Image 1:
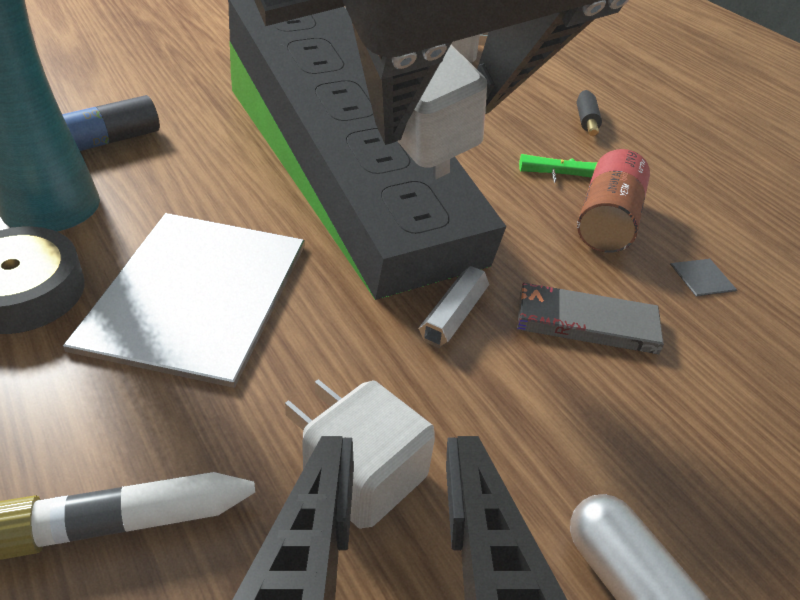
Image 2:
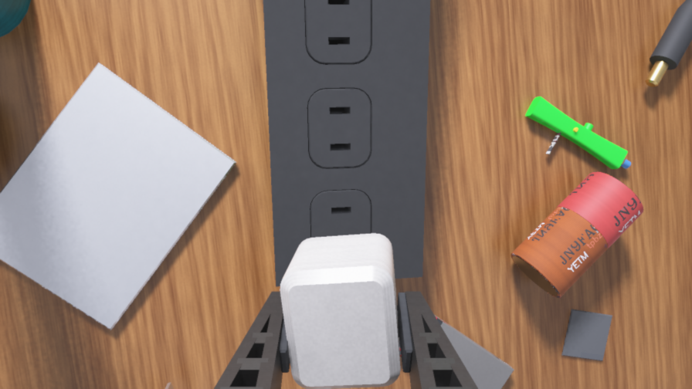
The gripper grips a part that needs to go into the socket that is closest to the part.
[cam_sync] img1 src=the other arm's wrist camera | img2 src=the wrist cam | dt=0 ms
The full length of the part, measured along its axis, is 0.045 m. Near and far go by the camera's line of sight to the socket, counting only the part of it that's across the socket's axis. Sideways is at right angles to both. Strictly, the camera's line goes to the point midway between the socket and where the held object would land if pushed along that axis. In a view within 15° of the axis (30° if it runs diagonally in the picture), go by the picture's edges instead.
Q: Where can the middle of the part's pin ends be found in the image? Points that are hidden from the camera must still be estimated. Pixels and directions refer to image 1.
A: [432, 165]
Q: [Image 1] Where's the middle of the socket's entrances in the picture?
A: [415, 206]
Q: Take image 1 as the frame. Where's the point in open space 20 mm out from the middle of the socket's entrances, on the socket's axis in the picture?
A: [424, 168]
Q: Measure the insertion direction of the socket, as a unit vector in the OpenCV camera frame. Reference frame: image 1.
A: [-0.15, 0.62, 0.77]
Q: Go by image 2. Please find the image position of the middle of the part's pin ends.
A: [352, 264]
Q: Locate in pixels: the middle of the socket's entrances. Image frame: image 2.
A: [341, 227]
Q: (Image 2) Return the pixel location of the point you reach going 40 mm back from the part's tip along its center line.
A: [341, 325]
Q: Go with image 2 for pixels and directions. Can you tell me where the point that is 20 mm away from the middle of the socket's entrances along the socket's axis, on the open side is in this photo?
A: [349, 245]
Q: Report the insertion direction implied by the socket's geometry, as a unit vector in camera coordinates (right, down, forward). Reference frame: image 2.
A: [-0.14, -0.23, 0.96]
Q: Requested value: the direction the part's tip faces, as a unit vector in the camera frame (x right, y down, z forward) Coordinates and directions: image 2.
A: [0.08, -0.24, 0.97]
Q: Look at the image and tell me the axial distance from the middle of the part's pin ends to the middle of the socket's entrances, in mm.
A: 25.8 mm
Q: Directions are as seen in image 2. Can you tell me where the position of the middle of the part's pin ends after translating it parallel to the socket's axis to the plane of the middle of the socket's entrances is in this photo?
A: [341, 238]
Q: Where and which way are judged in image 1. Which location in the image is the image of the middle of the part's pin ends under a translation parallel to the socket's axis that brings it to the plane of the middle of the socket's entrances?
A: [420, 213]
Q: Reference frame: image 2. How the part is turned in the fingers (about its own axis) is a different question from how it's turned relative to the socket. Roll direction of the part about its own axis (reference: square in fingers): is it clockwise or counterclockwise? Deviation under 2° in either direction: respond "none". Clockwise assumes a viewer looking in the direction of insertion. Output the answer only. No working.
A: Counterclockwise
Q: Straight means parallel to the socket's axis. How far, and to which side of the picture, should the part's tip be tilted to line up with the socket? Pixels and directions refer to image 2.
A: 12° to the left
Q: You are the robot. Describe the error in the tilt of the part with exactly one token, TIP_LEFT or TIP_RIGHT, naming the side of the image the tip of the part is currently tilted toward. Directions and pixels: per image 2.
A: TIP_RIGHT
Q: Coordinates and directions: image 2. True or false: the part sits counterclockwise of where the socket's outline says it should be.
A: True.
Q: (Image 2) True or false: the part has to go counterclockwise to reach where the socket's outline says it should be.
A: False.
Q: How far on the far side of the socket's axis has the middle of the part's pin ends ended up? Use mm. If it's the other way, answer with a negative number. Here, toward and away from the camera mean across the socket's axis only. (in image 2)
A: 4.2
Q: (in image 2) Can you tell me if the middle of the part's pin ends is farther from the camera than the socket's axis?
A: Yes
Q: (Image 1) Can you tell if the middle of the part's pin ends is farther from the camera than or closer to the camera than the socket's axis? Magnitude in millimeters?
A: Closer, 3.6 mm
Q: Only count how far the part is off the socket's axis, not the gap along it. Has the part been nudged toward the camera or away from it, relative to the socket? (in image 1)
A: Toward it
